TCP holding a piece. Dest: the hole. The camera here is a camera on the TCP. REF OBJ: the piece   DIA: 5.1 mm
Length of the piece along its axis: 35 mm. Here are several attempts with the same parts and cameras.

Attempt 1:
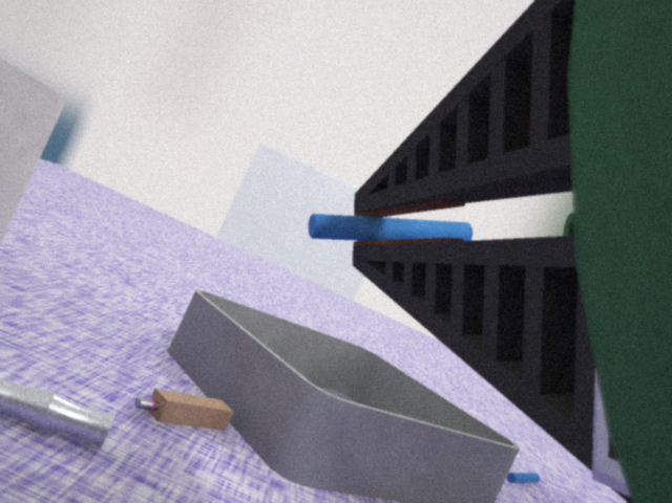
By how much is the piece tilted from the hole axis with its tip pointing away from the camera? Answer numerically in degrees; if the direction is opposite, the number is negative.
18

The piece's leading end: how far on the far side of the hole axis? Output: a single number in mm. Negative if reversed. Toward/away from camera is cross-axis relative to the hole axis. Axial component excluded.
3

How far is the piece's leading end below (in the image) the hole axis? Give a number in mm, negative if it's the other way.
0
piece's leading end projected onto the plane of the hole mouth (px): x=567, y=237
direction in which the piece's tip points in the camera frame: [0.94, 0.03, 0.34]

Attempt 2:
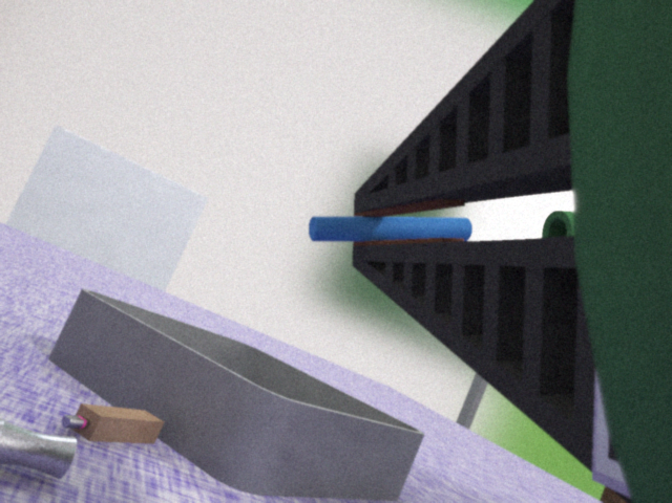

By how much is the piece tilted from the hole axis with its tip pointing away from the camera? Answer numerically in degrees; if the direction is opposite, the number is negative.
1

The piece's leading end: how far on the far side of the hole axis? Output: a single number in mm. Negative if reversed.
0

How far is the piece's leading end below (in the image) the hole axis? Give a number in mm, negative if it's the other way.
0
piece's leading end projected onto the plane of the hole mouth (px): x=555, y=233
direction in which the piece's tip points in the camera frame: [0.94, -0.01, 0.35]

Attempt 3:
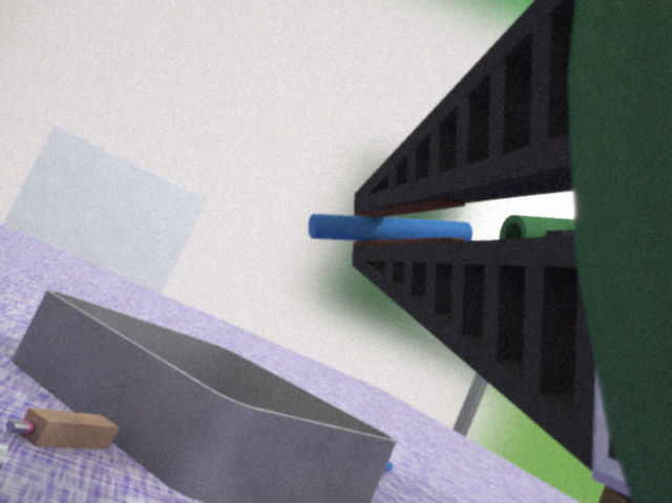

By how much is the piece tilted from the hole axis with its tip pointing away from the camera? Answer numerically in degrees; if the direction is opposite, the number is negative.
0

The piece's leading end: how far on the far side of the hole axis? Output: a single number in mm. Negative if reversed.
0

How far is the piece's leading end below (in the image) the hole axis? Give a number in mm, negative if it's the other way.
0
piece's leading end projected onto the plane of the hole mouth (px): x=511, y=236
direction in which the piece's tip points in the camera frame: [0.94, 0.03, 0.34]

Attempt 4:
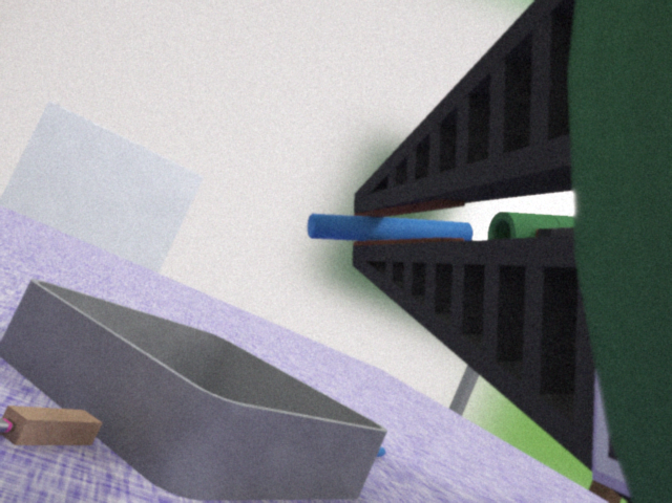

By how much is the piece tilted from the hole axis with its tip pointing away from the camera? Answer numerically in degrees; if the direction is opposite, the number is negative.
-1

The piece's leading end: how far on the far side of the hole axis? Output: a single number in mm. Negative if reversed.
3

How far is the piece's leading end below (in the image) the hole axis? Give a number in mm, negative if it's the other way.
0
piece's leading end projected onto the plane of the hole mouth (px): x=493, y=235
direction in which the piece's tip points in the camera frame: [0.95, 0.03, 0.31]

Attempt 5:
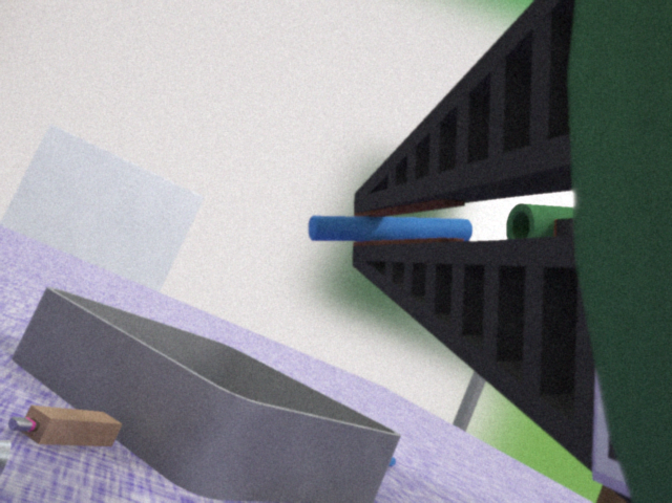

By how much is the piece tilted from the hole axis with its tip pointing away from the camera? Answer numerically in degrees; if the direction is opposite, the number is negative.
0

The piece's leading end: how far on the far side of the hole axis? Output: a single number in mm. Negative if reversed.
2

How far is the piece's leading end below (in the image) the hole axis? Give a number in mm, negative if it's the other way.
1
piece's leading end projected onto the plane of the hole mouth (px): x=513, y=232
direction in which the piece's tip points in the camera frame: [0.94, 0.00, 0.34]

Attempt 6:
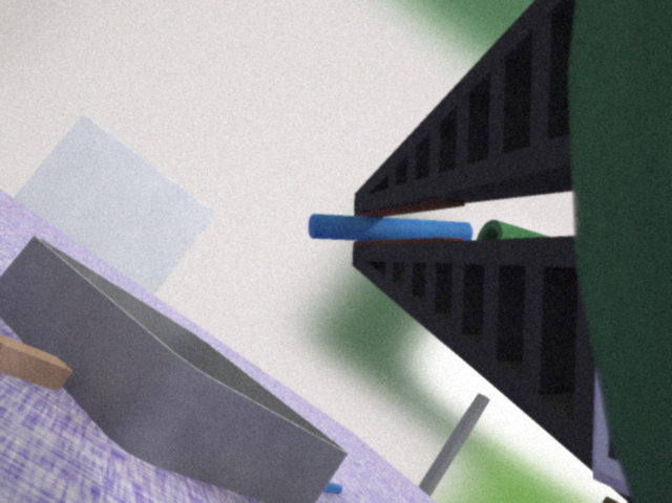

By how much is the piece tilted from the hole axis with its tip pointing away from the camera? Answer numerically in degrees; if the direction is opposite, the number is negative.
2

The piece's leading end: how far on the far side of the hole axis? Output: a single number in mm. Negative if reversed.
-4
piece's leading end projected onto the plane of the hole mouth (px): x=496, y=242
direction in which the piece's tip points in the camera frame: [0.94, 0.03, 0.34]

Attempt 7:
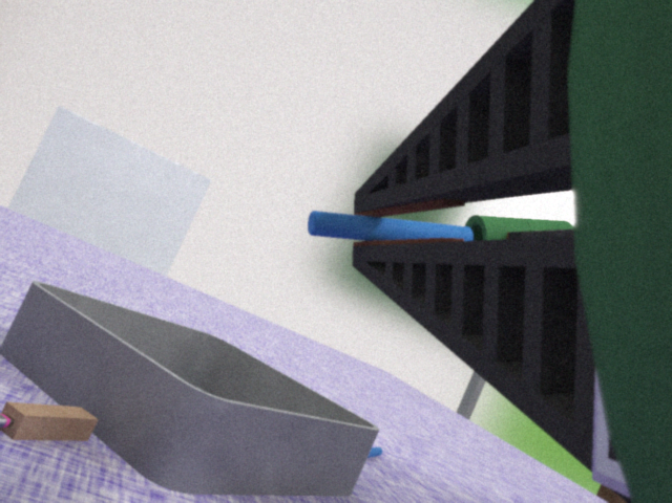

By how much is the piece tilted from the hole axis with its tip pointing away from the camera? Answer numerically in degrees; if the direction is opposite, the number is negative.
0

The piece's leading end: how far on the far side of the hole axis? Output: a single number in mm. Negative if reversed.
-4

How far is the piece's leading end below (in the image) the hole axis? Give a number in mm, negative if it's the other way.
0
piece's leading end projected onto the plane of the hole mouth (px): x=483, y=239
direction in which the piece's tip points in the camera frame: [0.94, 0.08, 0.32]

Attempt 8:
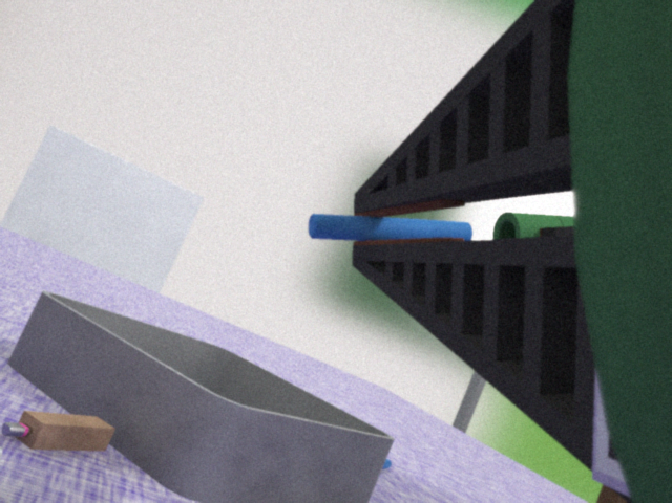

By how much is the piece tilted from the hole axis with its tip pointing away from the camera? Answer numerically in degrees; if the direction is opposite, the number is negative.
0

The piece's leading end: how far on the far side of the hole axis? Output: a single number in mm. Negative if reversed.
0

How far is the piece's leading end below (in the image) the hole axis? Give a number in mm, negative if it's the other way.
0
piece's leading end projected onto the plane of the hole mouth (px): x=505, y=235
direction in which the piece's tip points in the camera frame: [0.94, 0.03, 0.34]
